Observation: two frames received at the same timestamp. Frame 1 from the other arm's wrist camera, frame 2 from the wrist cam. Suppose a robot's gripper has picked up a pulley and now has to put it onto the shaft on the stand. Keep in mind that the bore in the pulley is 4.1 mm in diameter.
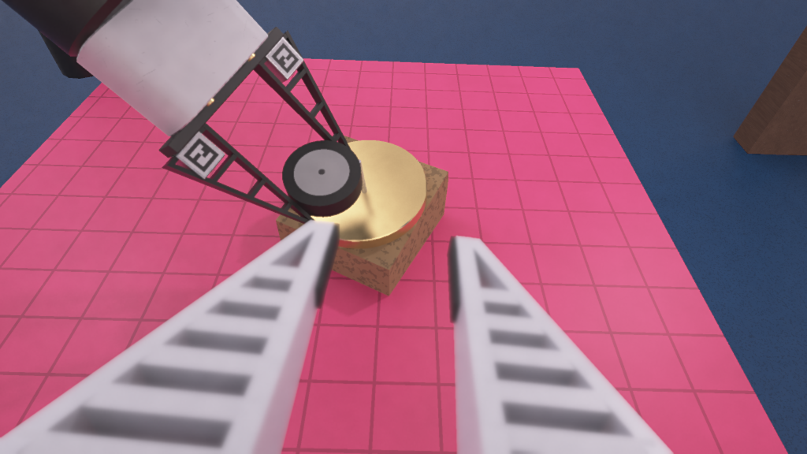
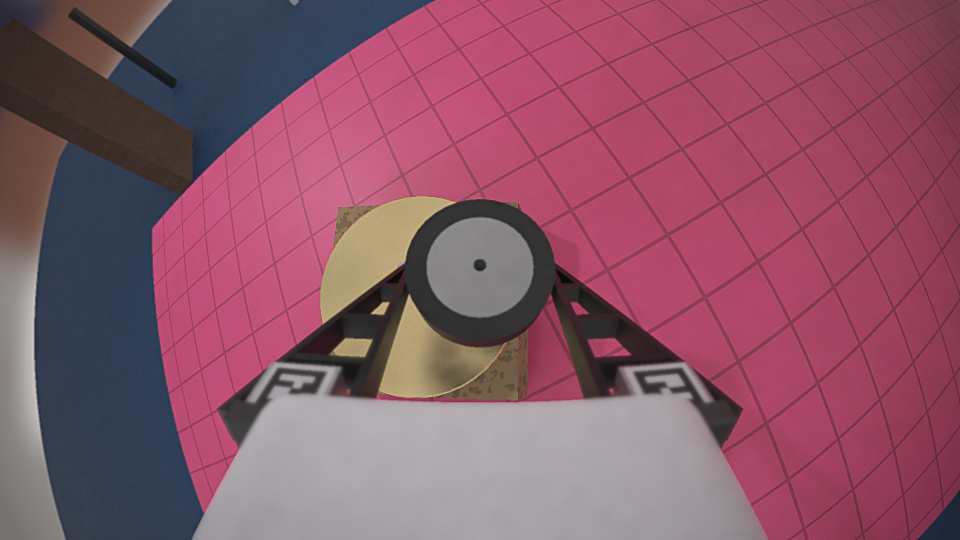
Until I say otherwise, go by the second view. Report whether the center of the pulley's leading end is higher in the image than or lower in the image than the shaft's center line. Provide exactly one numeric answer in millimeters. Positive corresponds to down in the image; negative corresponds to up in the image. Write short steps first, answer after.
Leading end at [479, 280], shaft at [402, 266]
Gap along the axis ≈ 4.1 mm
Pushed straight on, it lands at [480, 282]
Its miss has a component of 17.6 px down in the image
Scale that way ≈ 2.78 px/mm
Offset = 17.6 / 2.78 = 6.3 mm
Answer: 6.3

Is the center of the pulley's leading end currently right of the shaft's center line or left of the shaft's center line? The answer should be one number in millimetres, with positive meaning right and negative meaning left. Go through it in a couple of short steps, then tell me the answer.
Leading end at [479, 280], shaft at [402, 266]
Gap along the axis ≈ 4.1 mm
Pushed straight on, it lands at [480, 282]
Its miss has a component of 79.5 px right
Scale that way ≈ 2.8 px/mm
Offset = 79.5 / 2.8 = 28.4 mm
Answer: 28.4

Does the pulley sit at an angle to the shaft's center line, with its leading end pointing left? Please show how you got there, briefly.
Leading end at [479, 280]
10 mm back along its center line: [479, 269]
If it were straight, that would be at [477, 273]
The difference has a component of 2.4 px right
At about 3.21 px/mm, that's 2.4 / 3.21 = 0.7 mm
Its tail end leans asin(0.7 / 10) = 4° that way, so its leading end points left
Answer: Yes

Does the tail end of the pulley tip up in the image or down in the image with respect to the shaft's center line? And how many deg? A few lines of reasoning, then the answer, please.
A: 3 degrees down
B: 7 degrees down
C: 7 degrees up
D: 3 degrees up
Leading end at [479, 280]
10 mm back along its center line: [479, 269]
If it were straight, that would be at [477, 273]
The difference has a component of 3.9 px up in the image
At about 3.14 px/mm, that's 3.9 / 3.14 = 1.2 mm
Its tail end leans asin(1.2 / 10) = 7° that way, so its leading end points down in the image
Answer: C
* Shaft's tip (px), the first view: [358, 160]
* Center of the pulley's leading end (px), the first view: [325, 184]
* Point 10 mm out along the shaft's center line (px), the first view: [355, 150]
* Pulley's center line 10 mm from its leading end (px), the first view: [322, 175]
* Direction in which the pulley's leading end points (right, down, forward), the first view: [-0.02, 0.46, 0.89]
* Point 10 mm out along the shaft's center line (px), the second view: [394, 259]
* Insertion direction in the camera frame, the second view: [0.08, 0.22, 0.97]
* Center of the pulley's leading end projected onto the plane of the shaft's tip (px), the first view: [326, 189]

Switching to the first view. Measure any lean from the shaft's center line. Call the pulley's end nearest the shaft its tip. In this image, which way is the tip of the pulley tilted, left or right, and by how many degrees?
Left, 2 degrees

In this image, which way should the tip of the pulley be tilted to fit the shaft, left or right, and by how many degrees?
Right, 2 degrees
